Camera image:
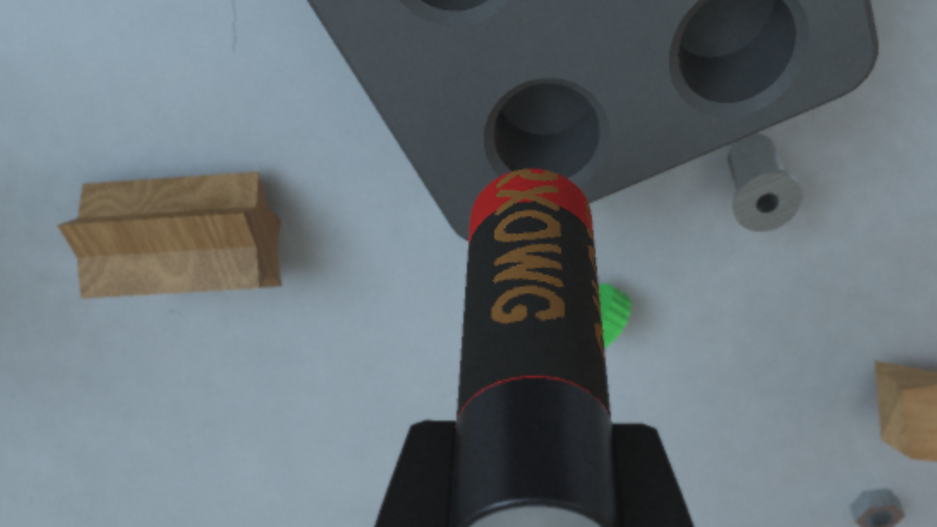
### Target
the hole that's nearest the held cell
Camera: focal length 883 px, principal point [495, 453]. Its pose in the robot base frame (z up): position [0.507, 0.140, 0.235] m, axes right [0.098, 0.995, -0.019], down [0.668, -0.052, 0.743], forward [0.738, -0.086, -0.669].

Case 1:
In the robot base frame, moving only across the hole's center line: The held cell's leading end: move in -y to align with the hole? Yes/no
no
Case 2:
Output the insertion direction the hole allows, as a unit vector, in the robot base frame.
[0.00, 0.00, -1.00]
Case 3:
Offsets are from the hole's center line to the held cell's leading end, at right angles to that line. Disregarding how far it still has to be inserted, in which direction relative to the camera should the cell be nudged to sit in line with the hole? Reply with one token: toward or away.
away
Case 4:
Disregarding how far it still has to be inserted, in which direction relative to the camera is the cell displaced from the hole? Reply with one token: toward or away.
toward
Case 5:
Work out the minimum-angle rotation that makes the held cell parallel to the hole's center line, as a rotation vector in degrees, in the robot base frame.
[0, 0, 0]
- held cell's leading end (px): [530, 222]
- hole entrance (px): [546, 140]
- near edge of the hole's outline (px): [545, 88]
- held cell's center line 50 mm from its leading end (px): [533, 434]
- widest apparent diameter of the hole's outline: 107 px
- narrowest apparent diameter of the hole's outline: 99 px
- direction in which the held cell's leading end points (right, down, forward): [0.02, -0.74, 0.67]
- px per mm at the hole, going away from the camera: 4.5
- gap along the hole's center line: 37.8 mm
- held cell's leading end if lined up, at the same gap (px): [550, 248]
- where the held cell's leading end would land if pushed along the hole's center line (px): [529, 116]
